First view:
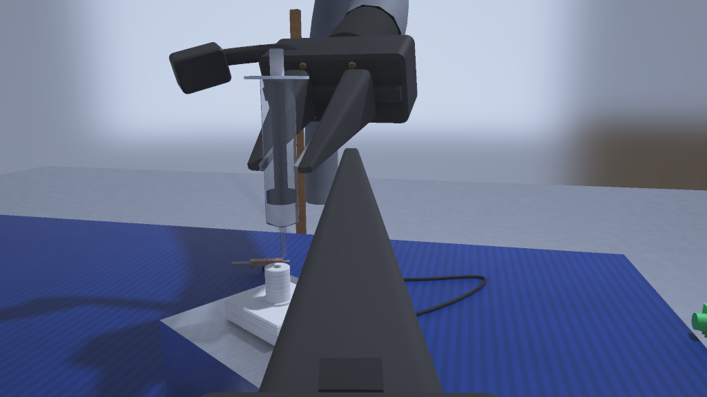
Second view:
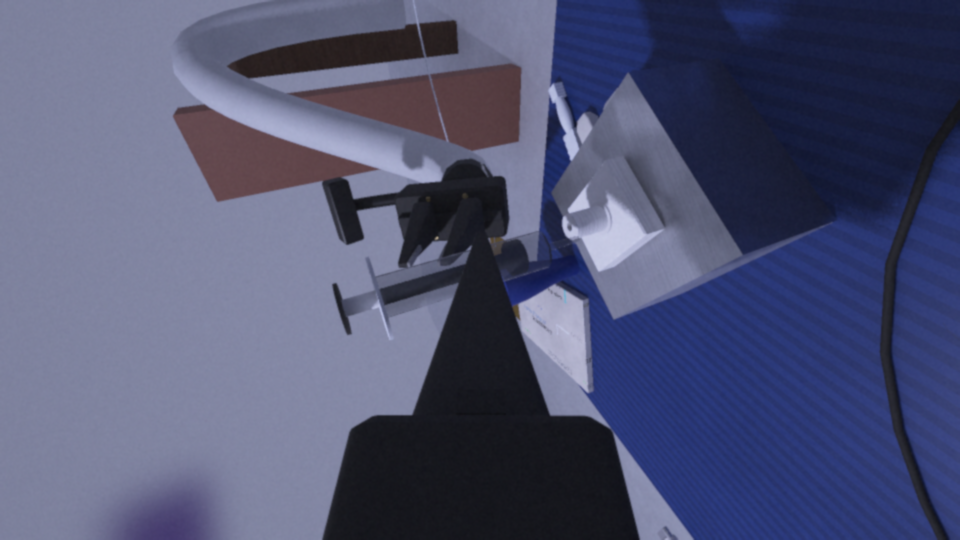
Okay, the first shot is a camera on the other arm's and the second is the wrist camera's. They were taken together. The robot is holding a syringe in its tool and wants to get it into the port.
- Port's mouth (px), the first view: [277, 266]
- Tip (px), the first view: [283, 256]
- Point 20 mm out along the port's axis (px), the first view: [275, 231]
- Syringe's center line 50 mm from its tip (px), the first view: [280, 168]
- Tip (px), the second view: [577, 238]
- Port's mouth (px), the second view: [569, 227]
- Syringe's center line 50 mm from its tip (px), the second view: [484, 266]
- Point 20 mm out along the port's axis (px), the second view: [535, 236]
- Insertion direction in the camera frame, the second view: [0.92, -0.27, 0.29]
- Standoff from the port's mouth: 2 mm
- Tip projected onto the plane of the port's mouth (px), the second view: [581, 237]
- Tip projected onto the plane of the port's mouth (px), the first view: [283, 260]

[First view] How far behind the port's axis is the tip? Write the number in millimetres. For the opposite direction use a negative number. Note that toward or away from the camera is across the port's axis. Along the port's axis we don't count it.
10

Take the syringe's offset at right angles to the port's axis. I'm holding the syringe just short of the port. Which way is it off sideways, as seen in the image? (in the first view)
Right.
